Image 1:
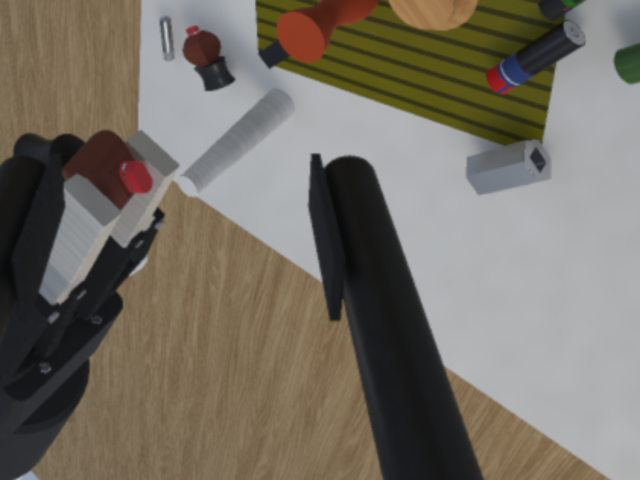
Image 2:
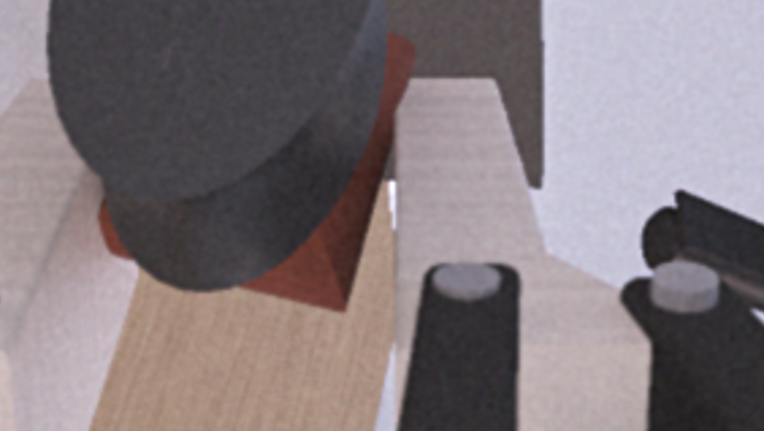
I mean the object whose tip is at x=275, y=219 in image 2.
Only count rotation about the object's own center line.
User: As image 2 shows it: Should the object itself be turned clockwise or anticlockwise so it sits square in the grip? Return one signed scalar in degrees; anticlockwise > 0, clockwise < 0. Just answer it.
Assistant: 14

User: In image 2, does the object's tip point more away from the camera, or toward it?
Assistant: away

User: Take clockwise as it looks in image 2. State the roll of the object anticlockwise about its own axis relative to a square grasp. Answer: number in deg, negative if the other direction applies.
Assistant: -14
